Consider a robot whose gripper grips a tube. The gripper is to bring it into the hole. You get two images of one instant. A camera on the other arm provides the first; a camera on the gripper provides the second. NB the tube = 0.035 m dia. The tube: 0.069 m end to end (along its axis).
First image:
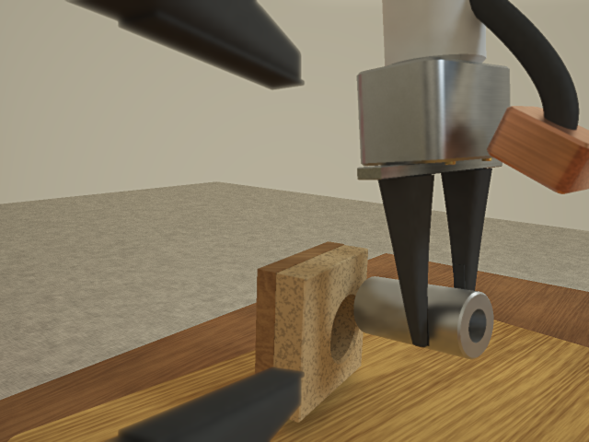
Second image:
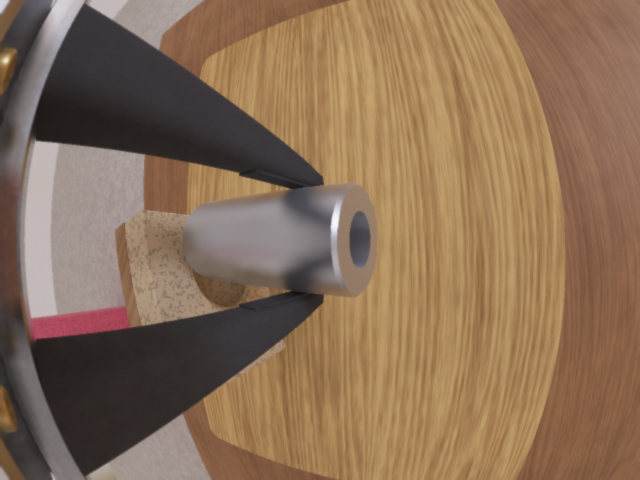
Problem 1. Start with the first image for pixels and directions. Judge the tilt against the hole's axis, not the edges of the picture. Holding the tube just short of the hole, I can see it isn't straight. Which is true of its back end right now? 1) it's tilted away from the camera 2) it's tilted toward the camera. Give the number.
2
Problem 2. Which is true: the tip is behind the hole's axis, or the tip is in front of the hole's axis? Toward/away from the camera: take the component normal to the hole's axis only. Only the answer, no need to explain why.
Behind
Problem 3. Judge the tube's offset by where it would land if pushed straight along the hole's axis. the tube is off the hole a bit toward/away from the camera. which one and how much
away, 5.6 mm
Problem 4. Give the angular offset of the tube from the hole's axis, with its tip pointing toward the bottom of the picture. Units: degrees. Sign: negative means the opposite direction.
0
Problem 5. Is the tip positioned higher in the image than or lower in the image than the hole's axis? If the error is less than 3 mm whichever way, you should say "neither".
Higher
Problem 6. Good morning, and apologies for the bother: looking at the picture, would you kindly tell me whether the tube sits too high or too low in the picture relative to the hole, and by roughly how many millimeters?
Too high, by 17.5 mm
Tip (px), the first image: (372, 305)
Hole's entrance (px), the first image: (346, 329)
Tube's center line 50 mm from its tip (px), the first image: (444, 319)
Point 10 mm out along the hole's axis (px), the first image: (361, 332)
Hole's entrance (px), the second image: (224, 269)
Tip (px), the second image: (214, 239)
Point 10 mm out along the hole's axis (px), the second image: (237, 264)
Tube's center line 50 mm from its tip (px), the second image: (307, 239)
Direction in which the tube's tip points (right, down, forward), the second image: [-0.87, 0.00, 0.50]
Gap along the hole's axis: 11.6 mm
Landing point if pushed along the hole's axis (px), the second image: (198, 247)
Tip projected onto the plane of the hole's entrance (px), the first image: (355, 301)
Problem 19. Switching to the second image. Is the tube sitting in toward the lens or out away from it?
in
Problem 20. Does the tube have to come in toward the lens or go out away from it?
out
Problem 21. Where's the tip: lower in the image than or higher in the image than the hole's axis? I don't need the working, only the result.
Higher
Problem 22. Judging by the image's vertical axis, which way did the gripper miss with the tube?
Up
